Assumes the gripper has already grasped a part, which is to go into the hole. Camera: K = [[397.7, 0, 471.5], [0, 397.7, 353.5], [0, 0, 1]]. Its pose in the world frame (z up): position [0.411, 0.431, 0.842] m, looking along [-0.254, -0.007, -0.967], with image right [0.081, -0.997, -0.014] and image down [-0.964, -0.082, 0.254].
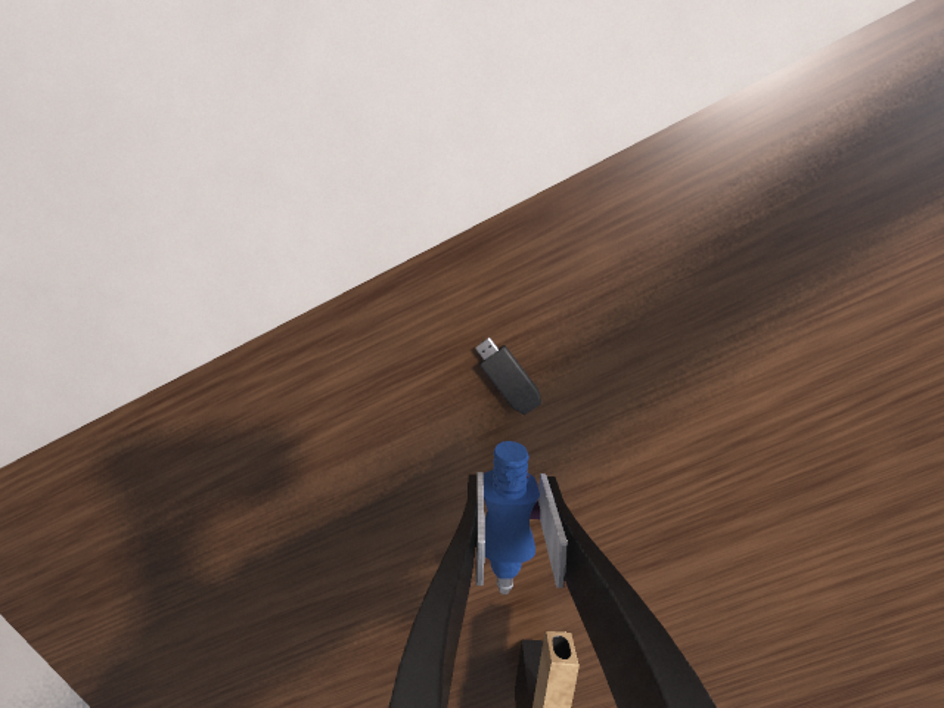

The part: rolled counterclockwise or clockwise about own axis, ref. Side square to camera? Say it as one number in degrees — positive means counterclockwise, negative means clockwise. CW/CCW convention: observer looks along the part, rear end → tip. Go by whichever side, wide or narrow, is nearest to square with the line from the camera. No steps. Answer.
6
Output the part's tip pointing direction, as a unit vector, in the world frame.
[-1.00, -0.06, 0.02]
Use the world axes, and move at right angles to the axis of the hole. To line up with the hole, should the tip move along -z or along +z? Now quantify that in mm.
0.4 mm +z
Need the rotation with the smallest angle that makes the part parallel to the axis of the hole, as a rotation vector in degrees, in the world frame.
[0, -1, -3]
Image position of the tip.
(504, 589)
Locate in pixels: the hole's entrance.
(561, 647)
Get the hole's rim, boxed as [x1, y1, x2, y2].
[552, 636, 570, 658]
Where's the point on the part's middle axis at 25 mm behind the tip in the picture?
(506, 536)
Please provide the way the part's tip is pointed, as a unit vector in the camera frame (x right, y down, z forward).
[-0.02, 0.97, 0.24]
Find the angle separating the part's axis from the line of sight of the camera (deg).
46
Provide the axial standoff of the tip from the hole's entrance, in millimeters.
27.6
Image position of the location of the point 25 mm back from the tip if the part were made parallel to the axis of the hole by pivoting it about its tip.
(510, 537)
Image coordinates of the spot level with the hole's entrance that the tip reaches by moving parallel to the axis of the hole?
(497, 641)
